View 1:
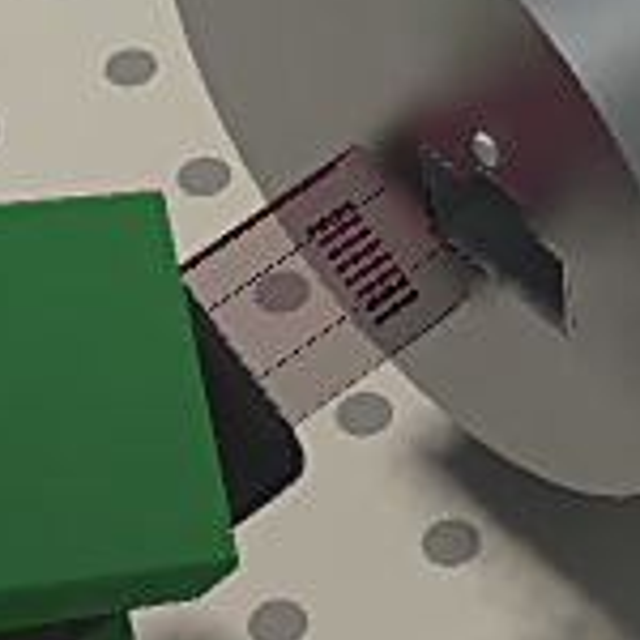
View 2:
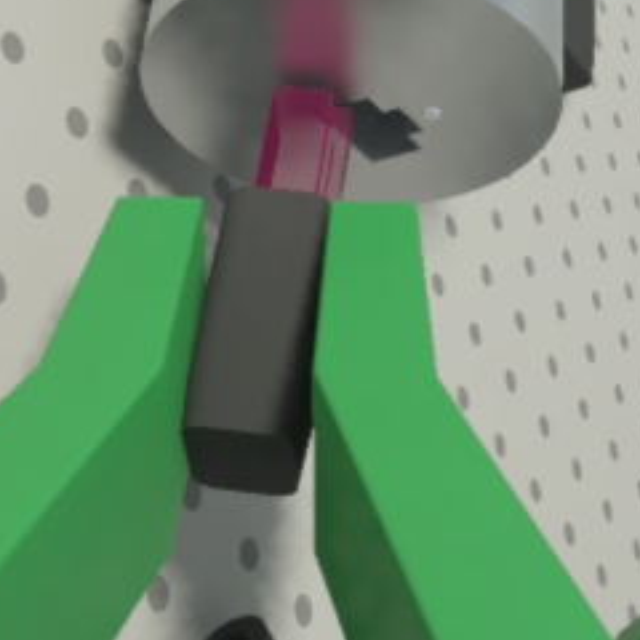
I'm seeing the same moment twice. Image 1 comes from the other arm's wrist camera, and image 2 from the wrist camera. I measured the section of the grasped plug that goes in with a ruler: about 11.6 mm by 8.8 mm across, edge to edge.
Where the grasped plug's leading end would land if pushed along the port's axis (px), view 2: (307, 106)
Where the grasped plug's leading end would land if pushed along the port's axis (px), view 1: (418, 220)
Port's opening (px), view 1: (497, 245)
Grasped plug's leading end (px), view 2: (306, 114)

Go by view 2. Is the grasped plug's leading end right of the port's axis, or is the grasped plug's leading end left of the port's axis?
Left

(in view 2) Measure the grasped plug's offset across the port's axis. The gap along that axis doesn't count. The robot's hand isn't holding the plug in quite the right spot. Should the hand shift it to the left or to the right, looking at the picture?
It should shift it to the right.
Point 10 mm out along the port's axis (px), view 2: (363, 203)
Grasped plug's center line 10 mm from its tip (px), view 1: (277, 319)
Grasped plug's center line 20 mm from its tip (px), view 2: (277, 267)
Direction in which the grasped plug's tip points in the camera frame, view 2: [0.12, -0.76, 0.64]

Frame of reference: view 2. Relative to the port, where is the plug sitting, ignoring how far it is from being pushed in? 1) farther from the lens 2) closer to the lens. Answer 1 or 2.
2

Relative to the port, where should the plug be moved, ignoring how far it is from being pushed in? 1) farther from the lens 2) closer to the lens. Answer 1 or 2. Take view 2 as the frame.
1

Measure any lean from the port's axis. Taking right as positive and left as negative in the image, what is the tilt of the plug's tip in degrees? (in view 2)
3°
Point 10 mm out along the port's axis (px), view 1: (371, 335)
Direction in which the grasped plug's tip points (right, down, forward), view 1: [0.73, -0.55, 0.40]
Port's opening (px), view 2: (370, 130)

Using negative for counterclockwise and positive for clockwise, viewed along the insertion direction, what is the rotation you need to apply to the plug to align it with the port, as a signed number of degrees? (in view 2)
-32°

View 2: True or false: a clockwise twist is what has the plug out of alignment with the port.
True
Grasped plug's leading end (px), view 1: (403, 230)
